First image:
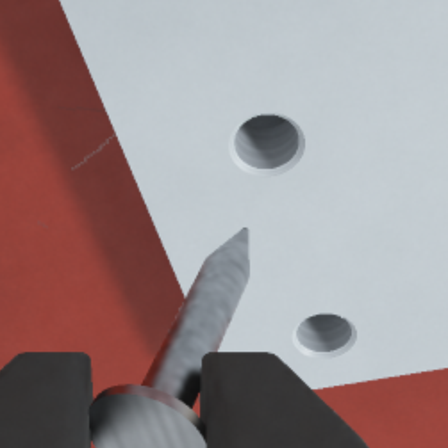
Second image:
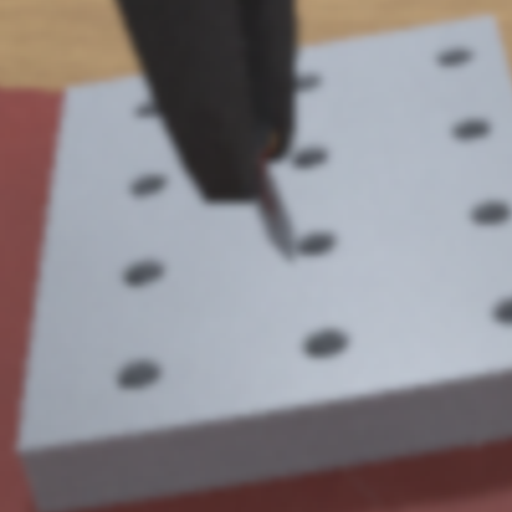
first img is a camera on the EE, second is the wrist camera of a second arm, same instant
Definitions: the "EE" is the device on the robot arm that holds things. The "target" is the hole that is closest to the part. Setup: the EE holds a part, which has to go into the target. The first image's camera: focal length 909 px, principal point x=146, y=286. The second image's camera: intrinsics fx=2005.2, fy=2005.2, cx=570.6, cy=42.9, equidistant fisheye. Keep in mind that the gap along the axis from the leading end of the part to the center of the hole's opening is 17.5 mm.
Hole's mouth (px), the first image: x=266, y=145
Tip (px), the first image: x=245, y=229
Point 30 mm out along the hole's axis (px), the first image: x=272, y=331
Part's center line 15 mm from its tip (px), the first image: x=198, y=329
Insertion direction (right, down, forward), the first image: [0.08, -0.67, 0.74]
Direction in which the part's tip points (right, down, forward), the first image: [0.35, -0.61, 0.71]
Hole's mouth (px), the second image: x=325, y=343
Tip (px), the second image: x=293, y=262
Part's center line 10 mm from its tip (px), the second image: x=276, y=220
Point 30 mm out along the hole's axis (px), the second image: x=292, y=187
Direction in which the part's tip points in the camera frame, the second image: [0.17, 0.73, 0.67]
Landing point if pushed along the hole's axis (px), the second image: x=312, y=351
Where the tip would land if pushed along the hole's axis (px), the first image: x=245, y=133
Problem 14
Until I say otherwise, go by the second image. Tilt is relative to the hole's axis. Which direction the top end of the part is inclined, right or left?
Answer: It is inclined to the left.
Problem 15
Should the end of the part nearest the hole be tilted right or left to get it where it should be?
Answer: left
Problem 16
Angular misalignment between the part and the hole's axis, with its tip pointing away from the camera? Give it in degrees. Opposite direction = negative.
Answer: 14
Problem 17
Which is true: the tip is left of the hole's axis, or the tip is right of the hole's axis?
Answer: Left
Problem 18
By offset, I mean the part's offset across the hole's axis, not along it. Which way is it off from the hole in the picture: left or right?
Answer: Left
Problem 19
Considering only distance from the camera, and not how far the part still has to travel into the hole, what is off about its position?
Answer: It is too close to the camera
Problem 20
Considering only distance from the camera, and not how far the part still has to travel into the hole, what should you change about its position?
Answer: Move it farther from the camera
